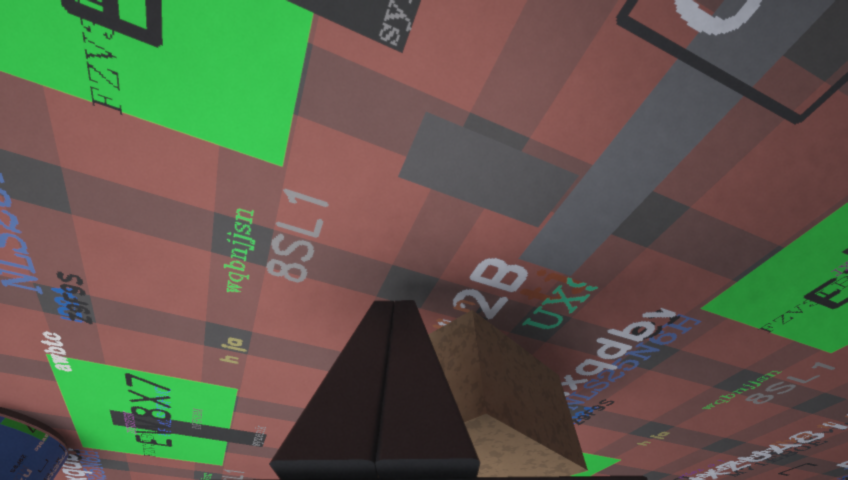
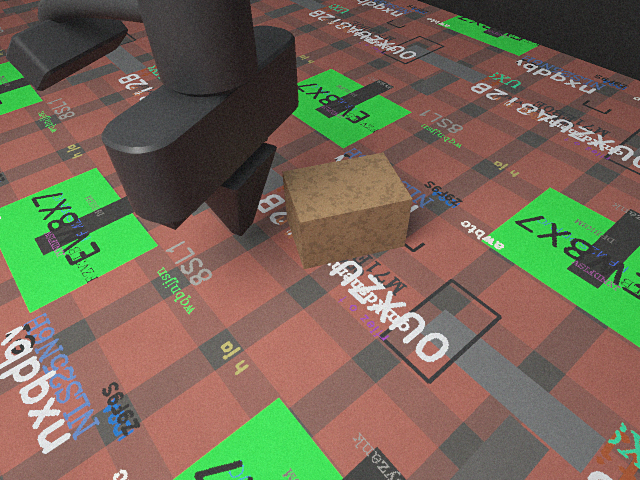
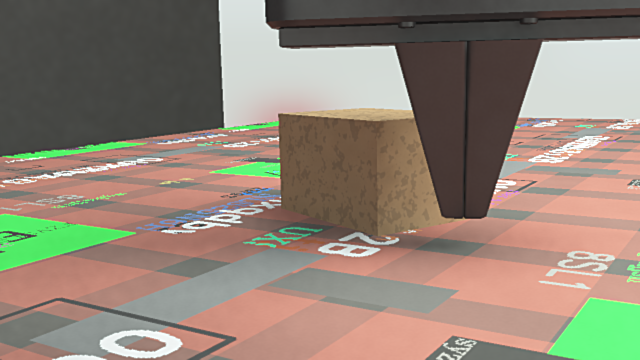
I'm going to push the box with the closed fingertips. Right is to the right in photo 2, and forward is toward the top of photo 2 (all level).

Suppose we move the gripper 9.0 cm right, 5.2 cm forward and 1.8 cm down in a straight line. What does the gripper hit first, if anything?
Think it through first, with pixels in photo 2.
Path of the gripper's tip: (242, 228) to (378, 192)
Height above the table: 1.0 cm to -0.8 cm
After 1.2 cm, a finger hits the box at (284, 177).
Answer: The box
